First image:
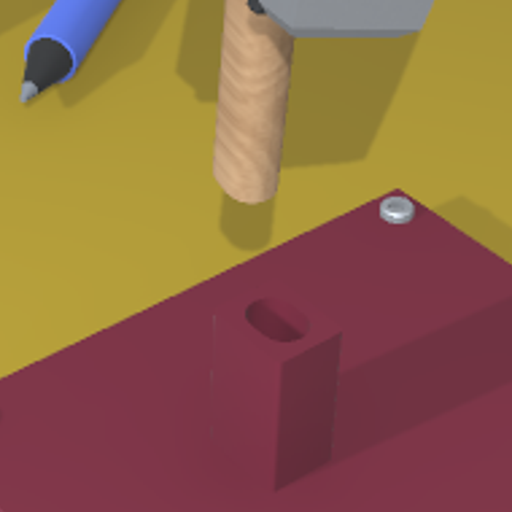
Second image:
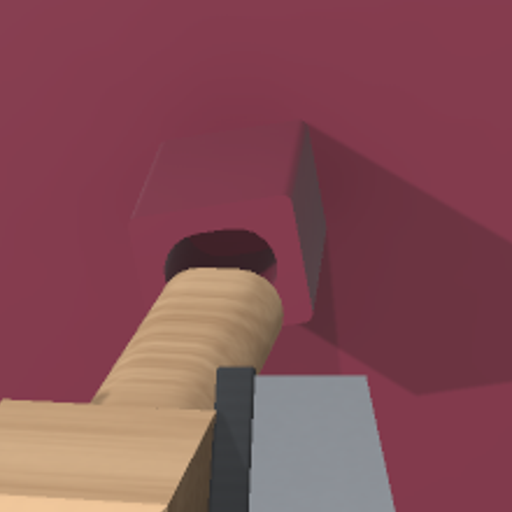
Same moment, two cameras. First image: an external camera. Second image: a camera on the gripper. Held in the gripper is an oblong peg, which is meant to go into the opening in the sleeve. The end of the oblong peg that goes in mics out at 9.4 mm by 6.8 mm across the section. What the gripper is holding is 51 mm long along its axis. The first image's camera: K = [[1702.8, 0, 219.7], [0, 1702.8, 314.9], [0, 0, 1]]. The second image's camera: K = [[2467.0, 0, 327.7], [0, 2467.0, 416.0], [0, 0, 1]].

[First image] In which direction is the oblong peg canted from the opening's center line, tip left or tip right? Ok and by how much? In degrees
left, 3°

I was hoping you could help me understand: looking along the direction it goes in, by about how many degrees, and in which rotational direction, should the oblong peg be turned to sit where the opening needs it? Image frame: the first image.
10° counterclockwise

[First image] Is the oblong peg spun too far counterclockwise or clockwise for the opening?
Clockwise

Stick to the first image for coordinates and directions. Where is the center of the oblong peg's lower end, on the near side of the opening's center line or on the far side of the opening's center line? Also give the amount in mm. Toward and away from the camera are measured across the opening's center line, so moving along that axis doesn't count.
near side, 1 mm

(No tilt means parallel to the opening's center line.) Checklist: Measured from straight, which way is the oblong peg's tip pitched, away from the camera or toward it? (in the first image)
The tip is pitched 5° away from the camera.

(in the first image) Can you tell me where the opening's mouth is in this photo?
(277, 319)

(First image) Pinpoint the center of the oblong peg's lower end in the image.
(245, 178)

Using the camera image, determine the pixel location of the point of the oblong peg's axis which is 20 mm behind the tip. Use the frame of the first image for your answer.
(257, 44)

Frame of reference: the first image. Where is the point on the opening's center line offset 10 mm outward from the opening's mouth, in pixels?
(281, 259)

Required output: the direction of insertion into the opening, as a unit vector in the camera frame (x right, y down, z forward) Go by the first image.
[-0.02, 0.77, 0.64]

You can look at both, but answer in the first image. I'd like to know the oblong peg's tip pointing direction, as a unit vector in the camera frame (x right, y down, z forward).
[-0.06, 0.71, 0.70]

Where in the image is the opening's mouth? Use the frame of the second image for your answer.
(220, 270)

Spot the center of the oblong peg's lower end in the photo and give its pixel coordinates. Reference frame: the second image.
(221, 311)

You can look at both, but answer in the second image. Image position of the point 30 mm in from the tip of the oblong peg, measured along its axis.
(133, 467)

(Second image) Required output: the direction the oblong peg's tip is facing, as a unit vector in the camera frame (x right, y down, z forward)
[0.15, -0.37, 0.92]

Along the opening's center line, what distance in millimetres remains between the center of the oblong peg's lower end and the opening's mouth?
23 mm

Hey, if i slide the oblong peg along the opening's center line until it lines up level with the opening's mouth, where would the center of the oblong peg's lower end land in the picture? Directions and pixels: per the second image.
(245, 219)

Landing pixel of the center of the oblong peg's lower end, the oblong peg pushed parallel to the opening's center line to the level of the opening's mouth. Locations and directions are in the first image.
(239, 320)

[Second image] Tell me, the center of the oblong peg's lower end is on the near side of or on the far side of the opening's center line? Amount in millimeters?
near side, 5 mm

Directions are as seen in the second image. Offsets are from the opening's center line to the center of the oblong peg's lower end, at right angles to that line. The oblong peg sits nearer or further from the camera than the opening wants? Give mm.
Nearer, 5 mm.

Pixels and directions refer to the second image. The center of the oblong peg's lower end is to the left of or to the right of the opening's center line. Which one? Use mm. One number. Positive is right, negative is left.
1

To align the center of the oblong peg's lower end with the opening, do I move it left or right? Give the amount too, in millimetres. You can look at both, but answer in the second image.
left, 1 mm
